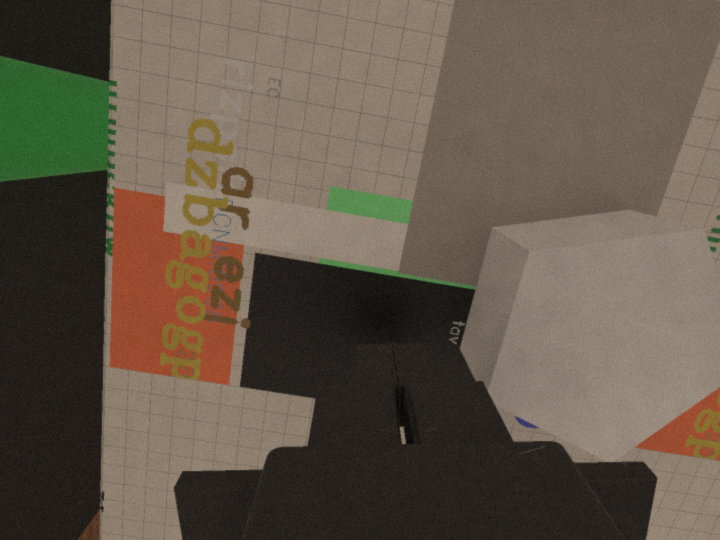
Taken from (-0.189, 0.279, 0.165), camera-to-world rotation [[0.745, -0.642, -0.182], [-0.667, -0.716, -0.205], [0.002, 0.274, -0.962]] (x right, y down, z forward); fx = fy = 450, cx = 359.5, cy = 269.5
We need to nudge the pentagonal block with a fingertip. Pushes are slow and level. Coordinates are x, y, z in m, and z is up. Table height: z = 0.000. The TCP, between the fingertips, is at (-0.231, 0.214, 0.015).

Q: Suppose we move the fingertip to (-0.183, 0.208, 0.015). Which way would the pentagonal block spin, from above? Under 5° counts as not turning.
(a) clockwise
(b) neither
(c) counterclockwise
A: a
